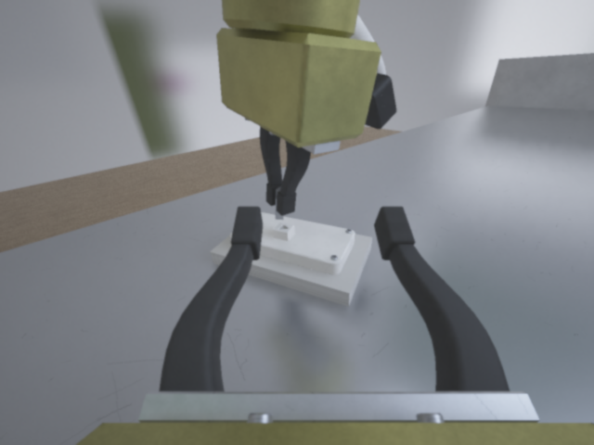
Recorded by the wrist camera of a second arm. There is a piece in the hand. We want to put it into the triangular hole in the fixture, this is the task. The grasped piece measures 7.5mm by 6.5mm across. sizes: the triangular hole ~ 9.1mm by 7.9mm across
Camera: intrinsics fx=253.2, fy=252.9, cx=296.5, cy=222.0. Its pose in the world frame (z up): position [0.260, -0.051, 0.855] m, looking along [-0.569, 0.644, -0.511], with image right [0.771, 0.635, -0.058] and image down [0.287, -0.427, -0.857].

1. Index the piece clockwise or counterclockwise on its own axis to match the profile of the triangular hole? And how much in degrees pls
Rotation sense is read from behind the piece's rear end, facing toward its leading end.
Hard to tell from this view: probably between 37° clockwise and 16° counterclockwise. I'd look again from closer, or from another side.

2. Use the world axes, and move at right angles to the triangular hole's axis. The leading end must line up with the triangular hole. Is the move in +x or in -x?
+x

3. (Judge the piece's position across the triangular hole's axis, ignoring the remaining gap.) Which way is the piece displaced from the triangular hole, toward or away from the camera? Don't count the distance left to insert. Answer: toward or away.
away

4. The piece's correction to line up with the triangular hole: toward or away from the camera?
Toward

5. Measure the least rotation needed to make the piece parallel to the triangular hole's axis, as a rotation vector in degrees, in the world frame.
[2, -9, 0]

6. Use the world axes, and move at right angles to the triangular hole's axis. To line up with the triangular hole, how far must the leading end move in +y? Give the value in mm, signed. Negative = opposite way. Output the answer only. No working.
-2.6

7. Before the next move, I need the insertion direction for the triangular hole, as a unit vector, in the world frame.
[0.00, 0.00, -1.00]

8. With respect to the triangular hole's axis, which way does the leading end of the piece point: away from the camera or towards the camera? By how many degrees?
Hard to tell from this view: somewhere between 10° towards and 23° away. I'd look again from closer, or from another side.

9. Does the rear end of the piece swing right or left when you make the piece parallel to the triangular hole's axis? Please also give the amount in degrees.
Can't tell exactly from this view: probably between 16° left and 17° right. A closer look or another angle would help.

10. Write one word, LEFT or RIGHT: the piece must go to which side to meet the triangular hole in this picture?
RIGHT

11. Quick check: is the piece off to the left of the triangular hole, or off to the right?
It's off to the left.
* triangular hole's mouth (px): (283,227)
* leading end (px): (279,218)
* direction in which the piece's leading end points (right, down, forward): [-0.08, 0.81, 0.58]
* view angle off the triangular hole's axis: 58°
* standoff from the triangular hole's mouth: 5.8 mm
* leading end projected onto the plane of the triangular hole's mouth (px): (280,223)
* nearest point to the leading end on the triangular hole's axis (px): (282,221)
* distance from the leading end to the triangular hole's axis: 7.0 mm
